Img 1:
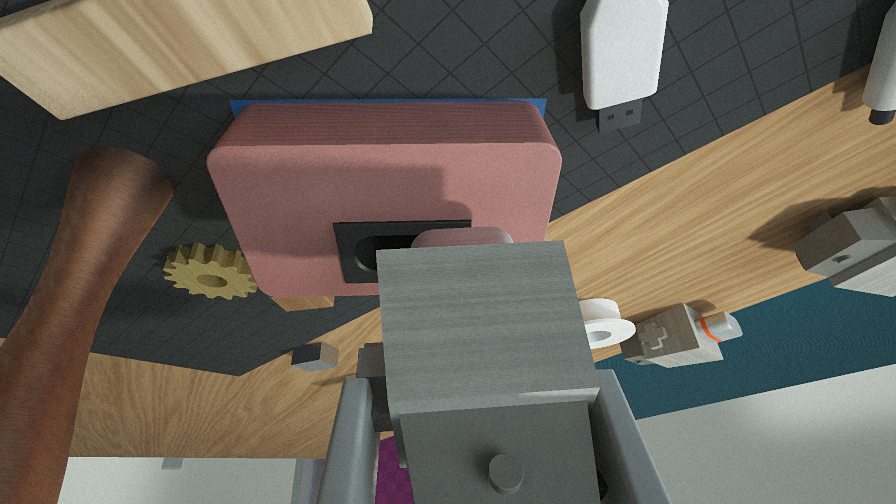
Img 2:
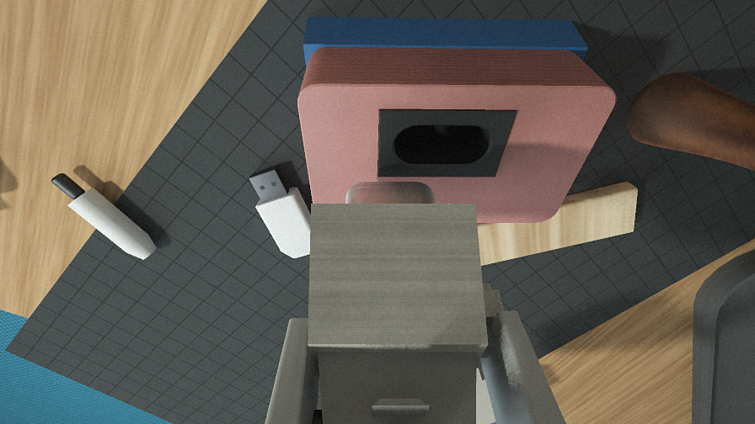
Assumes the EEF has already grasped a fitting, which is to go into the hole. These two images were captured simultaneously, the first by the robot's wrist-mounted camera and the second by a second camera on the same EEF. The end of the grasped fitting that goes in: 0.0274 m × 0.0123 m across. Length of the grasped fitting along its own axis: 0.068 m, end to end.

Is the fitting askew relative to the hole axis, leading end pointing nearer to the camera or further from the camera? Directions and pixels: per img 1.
Further

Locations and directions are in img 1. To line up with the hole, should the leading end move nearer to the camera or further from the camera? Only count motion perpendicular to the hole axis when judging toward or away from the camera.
Further

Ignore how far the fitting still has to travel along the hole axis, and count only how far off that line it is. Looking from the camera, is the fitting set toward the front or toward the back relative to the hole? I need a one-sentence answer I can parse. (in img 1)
It is set toward the front.

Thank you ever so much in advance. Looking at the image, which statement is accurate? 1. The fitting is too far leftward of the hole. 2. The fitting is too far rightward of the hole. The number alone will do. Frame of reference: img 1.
2

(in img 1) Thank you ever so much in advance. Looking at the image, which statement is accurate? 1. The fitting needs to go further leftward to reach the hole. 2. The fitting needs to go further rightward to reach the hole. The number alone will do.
1

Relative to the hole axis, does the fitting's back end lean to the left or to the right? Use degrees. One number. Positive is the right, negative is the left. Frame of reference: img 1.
1

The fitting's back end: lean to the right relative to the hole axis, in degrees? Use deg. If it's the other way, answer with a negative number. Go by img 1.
1
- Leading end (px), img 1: (461, 245)
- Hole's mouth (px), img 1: (404, 255)
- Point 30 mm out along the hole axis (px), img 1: (402, 336)
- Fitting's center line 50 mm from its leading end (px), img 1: (489, 421)
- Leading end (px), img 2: (390, 195)
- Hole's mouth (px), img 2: (442, 147)
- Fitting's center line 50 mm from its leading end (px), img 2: (395, 358)
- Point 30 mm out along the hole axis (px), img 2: (460, 217)
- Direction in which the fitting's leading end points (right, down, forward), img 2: [0.00, -0.73, 0.68]
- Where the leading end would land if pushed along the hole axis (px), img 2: (388, 176)
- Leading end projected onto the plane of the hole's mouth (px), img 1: (458, 223)

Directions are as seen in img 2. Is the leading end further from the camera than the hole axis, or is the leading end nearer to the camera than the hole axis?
Further
